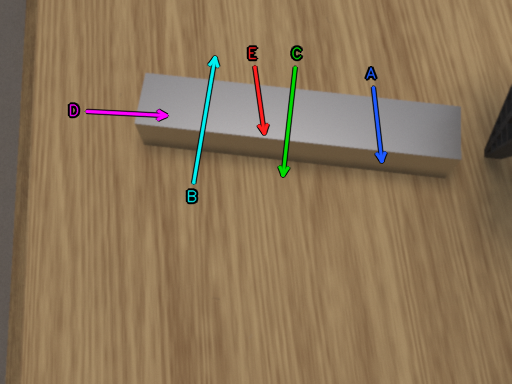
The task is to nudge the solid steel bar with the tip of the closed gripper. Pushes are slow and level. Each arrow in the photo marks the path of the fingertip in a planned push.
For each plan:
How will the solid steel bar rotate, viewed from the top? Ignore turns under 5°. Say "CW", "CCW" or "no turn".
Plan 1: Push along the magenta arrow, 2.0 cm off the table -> no turn
